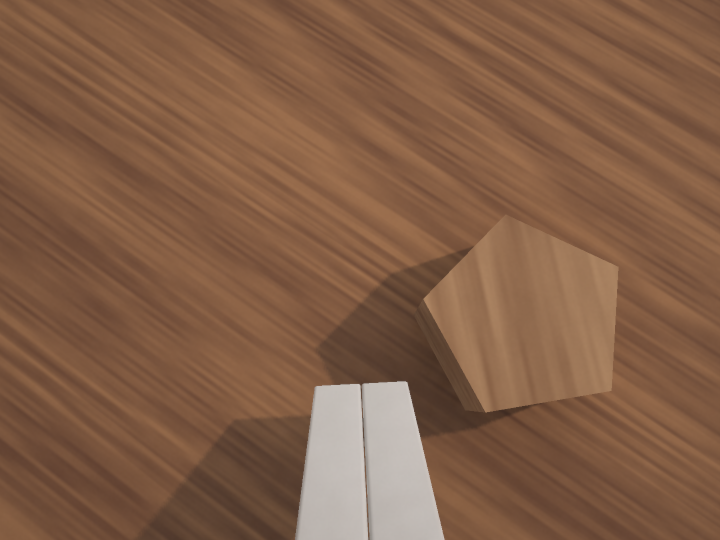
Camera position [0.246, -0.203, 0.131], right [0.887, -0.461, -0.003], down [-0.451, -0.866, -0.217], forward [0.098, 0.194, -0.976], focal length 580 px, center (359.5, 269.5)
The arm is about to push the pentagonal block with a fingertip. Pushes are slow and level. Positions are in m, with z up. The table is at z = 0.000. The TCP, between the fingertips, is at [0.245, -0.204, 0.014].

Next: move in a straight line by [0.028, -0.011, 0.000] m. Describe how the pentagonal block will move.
It slides, and turns counterclockwise by about 40° (seen from above).

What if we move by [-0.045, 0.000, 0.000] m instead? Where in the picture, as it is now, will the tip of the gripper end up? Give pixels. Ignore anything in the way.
[150, 520]

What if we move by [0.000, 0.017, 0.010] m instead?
[320, 325]

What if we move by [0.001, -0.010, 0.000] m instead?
[387, 451]
